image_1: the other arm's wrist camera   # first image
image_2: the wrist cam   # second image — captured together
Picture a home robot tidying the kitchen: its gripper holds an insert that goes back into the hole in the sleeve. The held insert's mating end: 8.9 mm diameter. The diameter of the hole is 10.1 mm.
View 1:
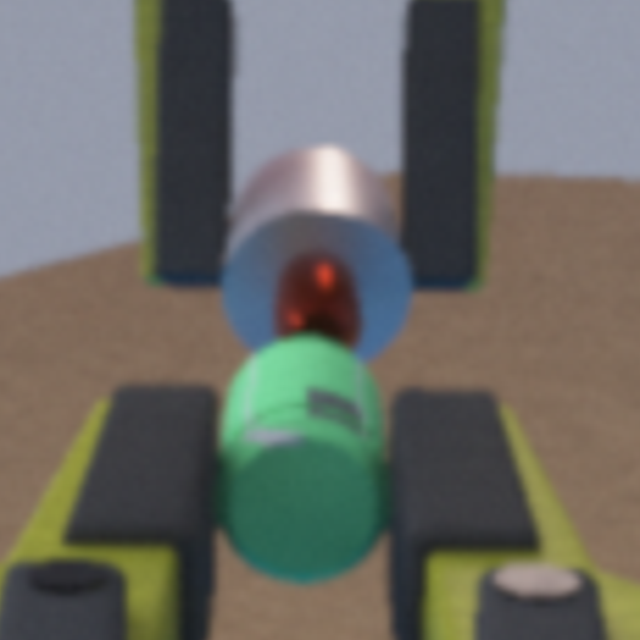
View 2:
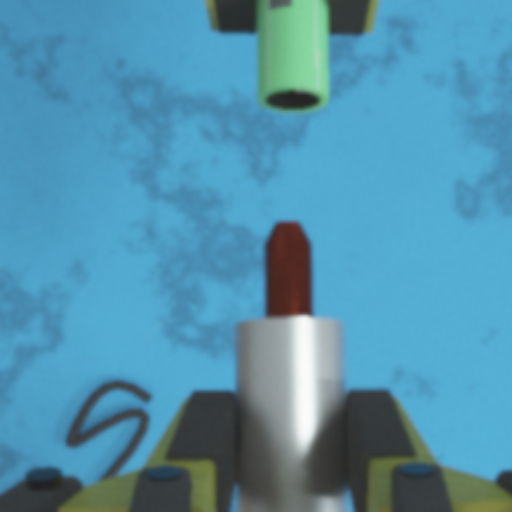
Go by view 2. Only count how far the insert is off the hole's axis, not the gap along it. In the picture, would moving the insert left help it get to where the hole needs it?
No
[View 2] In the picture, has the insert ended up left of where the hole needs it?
Yes
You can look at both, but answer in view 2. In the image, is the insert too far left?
Yes
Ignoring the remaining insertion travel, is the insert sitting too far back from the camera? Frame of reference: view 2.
No.
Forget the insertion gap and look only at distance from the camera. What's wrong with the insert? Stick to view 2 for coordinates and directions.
Too close to the camera.
